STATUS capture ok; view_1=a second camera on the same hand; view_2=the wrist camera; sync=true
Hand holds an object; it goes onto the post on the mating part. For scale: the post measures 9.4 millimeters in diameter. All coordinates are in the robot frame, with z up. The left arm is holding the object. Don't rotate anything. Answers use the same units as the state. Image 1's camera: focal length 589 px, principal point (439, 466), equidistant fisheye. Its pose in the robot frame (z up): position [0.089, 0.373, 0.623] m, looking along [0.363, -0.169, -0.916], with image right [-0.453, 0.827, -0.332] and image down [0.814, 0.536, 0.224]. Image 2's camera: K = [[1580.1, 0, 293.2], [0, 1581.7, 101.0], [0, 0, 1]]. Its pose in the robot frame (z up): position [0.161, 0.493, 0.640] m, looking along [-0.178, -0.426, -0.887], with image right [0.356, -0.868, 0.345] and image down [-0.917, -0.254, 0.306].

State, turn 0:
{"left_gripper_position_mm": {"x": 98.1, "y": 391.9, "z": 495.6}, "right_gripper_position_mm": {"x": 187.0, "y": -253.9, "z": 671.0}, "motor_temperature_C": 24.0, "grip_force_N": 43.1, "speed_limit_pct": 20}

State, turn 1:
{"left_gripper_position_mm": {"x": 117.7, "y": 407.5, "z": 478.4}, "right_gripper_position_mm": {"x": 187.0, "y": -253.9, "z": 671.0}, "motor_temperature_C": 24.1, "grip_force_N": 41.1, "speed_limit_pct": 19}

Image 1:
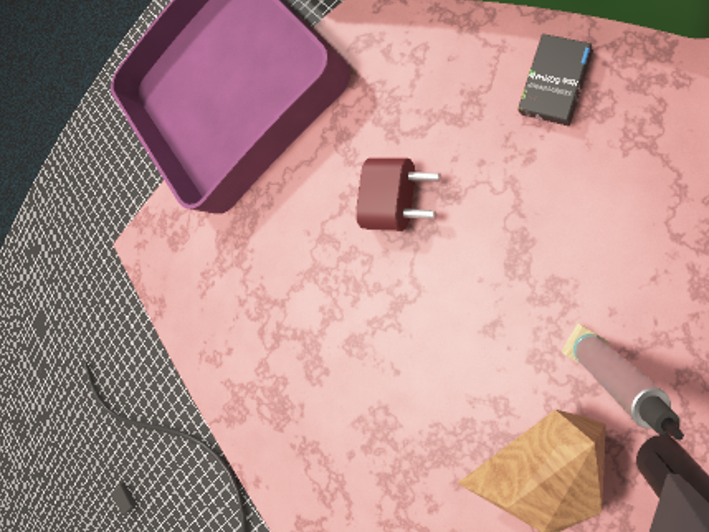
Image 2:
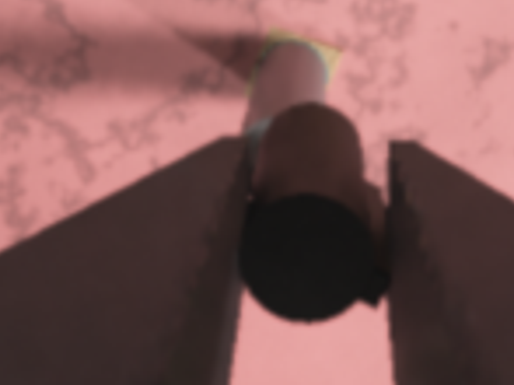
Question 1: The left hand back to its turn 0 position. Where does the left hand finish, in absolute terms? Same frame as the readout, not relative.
{"x": 98.1, "y": 391.9, "z": 495.6}
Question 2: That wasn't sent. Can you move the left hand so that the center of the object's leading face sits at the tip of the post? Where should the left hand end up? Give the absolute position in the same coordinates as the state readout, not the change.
{"x": 109.3, "y": 409.6, "z": 476.9}
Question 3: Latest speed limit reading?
19%
